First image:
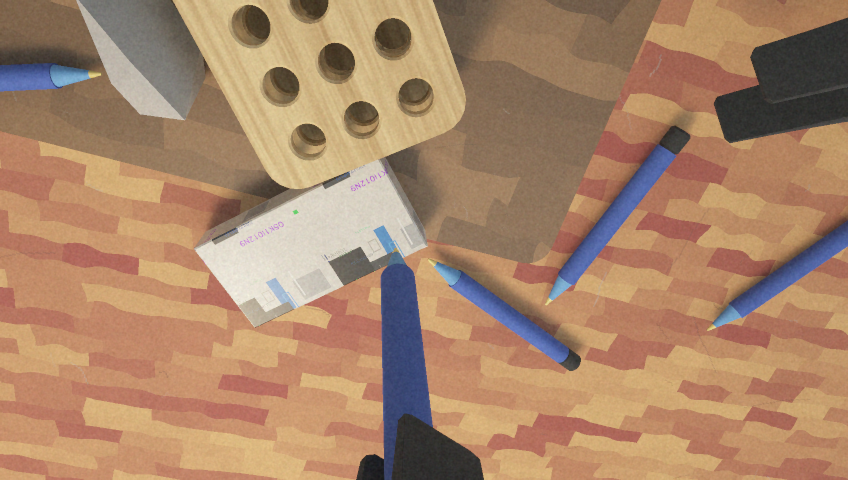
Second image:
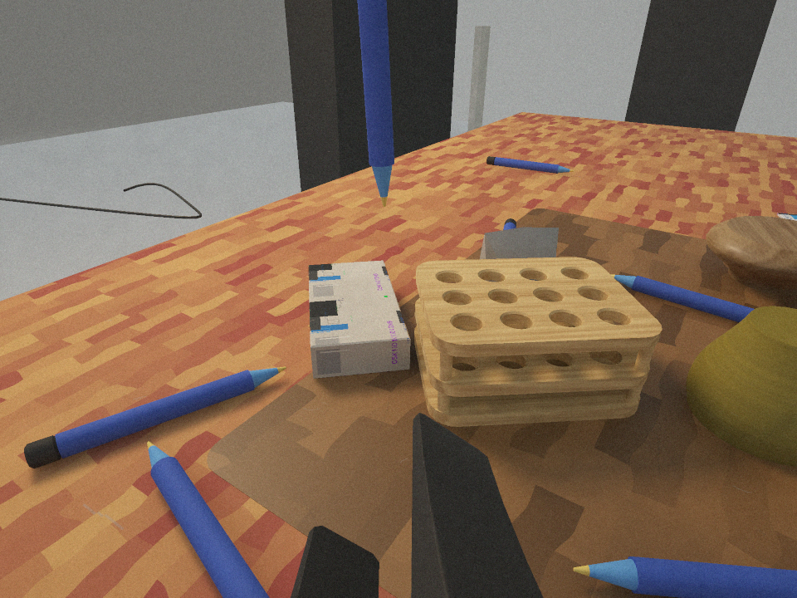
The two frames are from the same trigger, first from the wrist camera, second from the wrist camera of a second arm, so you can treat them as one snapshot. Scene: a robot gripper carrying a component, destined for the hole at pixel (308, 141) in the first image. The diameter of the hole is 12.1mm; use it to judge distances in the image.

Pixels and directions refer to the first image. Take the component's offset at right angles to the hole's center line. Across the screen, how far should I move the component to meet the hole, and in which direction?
32.8 mm to the left

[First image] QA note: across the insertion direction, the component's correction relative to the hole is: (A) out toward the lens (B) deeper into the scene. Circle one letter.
A

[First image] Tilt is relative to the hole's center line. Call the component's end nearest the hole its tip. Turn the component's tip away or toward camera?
away

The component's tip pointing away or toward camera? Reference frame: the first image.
toward
